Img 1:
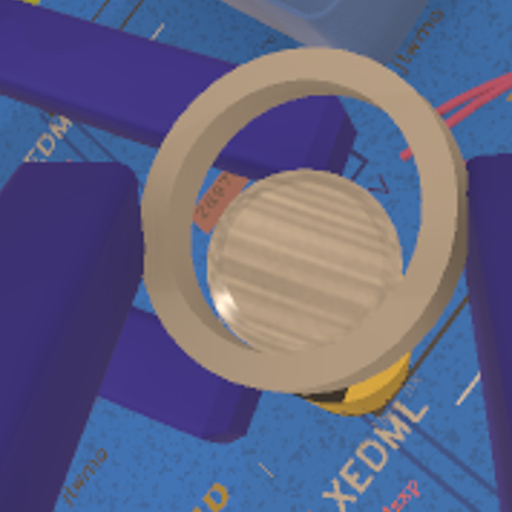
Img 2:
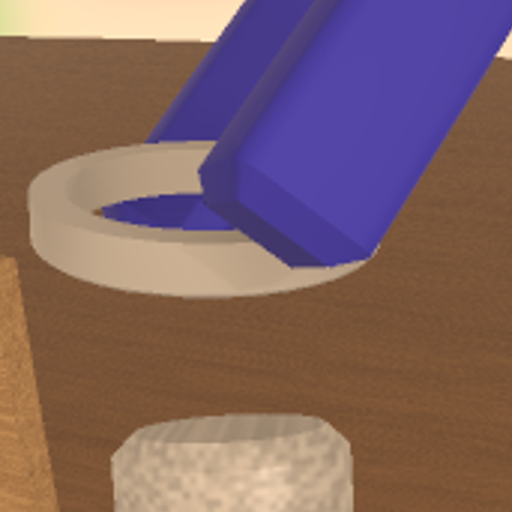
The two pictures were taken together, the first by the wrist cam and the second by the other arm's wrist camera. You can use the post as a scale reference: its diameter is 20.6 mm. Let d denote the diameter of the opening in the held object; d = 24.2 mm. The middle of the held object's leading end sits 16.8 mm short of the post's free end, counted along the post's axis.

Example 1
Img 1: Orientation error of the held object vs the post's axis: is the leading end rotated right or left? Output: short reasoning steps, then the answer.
Leading end at (309,224)
10 mm back along its center line: (257,198)
If it were straight, that would be at (300,200)
The difference has a component of 43.6 px left
At about 12.37 px/mm, that's 43.6 / 12.37 = 3.5 mm
Its back end leans asin(3.5 / 10) = 20° that way, so its leading end points right
Final answer: right
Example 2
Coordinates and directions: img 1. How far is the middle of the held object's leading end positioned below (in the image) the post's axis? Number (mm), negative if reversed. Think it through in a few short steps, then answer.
Leading end at (309,224), post at (302,261)
Gap along the axis ≈ 16.8 mm
Pushed straight on, it lands at (320,255)
Its miss has a component of 5.9 px toward the top of the picture
Scale that way ≈ 9.51 px/mm
Offset = 5.9 / 9.51 = 0.6 mm
Final answer: -0.6
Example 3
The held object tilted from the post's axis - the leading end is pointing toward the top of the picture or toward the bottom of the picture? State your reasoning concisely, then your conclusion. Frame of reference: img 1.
Leading end at (309,224)
10 mm back along its center line: (257,198)
If it were straight, that would be at (300,200)
The difference has a component of 3.6 px toward the top of the picture
At about 12.1 px/mm, that's 3.6 / 12.1 = 0.3 mm
Its back end leans asin(0.3 / 10) = 2° that way, so its leading end points toward the bottom of the picture
Final answer: down
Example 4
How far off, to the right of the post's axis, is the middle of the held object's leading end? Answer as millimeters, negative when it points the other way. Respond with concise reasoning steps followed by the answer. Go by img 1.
Leading end at (309,224), post at (302,261)
Gap along the axis ≈ 16.8 mm
Pushed straight on, it lands at (320,255)
Its miss has a component of 18.3 px right
Scale that way ≈ 9.71 px/mm
Offset = 18.3 / 9.71 = 1.9 mm
Final answer: +1.9
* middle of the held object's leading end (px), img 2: (205,233)
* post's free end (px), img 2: (229,427)
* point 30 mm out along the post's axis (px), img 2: (209,78)
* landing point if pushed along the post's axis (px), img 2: (216,425)
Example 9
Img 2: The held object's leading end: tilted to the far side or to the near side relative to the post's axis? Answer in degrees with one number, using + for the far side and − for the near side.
+20
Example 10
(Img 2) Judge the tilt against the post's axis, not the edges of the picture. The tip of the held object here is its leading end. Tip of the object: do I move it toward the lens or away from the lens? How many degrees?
Toward the lens, 20°
